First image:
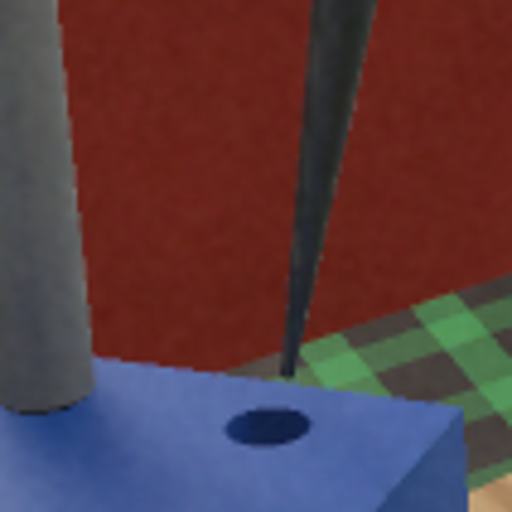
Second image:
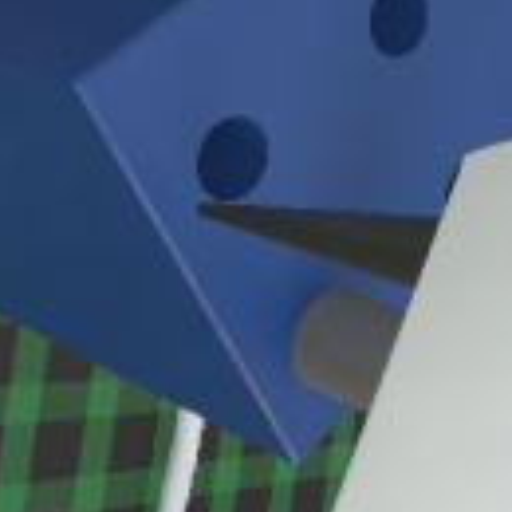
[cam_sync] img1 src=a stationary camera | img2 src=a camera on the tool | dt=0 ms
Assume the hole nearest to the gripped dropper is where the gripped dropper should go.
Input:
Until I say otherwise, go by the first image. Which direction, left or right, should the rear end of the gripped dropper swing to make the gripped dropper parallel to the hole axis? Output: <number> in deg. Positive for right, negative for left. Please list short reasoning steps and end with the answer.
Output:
Tip at (287, 375)
30 mm back along its center line: (330, 88)
If it were straight, that would be at (264, 80)
The difference has a component of 65.5 px right
At about 10.89 px/mm, that's 65.5 / 10.89 = 6.0 mm
Its rear end leans asin(6.0 / 30) = 12° that way, so its tip points left
So: -12

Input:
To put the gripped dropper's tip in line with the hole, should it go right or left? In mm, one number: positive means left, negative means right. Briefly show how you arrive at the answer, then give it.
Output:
Tip at (287, 375), hole at (267, 427)
Gap along the axis ≈ 2.5 mm
Pushed straight in, it lands at (289, 398)
Its miss has a component of 23.8 px right
Scale that way ≈ 10.53 px/mm
Offset = 23.8 / 10.53 = 2.3 mm
So: 2.3

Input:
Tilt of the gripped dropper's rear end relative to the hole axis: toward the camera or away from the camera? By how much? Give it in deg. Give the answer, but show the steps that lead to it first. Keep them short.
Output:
If it were straight, the gripped dropper would be seen about 64° from end-on
It's seen about 62° from end-on
Its rear end leans 64 - 62 = 2° toward the camera, so its tip points away from the camera
So: toward, 2°

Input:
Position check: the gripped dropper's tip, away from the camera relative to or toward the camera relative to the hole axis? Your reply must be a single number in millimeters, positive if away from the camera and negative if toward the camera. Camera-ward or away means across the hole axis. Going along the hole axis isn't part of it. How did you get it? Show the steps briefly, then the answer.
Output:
The first image: tip at (287, 375), hole at (267, 427)
The second image: tip at (203, 209), hole at (233, 158)
Let g be the gap along the axis, d the offset away from the first image's camera, and s the offset to the right in the first image
s ≈ 2.3 mm
In the first image it looks 4.8 mm out along the axis: 0.9 g + 0.44 d = 4.8
In the second image it looks 5.2 mm across the axis (down is positive): 0.98 d - 0.2 s = 5.2
Solving: g = 2.5 mm, d = 5.8 mm
So: 5.8

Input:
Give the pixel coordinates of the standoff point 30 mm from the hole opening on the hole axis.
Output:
(243, 131)

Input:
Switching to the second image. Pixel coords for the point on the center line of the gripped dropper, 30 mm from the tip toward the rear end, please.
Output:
(389, 246)

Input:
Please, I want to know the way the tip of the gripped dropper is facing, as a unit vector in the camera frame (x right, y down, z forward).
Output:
[-0.67, -0.02, 0.74]

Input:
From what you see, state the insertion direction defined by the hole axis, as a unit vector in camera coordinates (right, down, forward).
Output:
[-0.77, -0.16, 0.62]

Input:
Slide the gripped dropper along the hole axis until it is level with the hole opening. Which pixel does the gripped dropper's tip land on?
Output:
(187, 204)

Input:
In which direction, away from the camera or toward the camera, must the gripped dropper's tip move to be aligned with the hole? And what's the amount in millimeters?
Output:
away, 3.2 mm

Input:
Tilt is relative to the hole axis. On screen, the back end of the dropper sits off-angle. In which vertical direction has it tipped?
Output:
Up

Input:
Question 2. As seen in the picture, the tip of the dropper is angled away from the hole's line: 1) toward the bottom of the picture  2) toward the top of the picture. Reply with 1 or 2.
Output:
1
